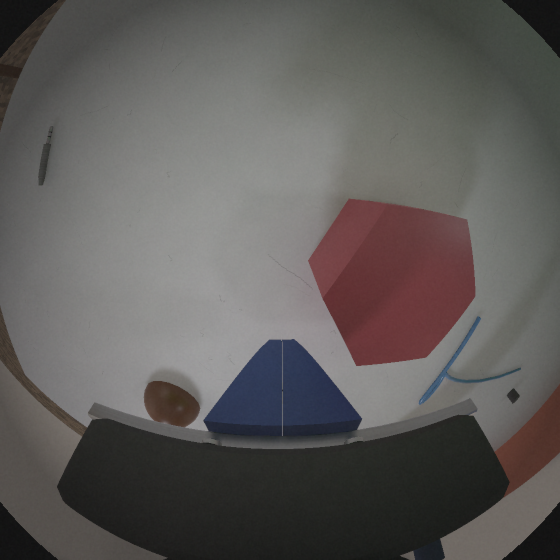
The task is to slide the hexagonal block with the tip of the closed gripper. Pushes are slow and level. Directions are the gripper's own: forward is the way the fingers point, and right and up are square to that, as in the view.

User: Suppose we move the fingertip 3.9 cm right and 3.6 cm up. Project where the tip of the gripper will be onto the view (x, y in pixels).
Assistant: [383, 275]

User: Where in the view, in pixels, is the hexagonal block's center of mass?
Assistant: [392, 277]

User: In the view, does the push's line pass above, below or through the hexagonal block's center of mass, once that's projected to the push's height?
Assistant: Above it

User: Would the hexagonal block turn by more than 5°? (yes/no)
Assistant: yes

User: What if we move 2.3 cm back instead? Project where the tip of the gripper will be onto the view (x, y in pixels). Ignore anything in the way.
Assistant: [282, 395]

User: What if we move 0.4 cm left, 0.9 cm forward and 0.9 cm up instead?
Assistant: [272, 325]

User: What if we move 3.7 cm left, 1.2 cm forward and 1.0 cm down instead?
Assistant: [210, 350]
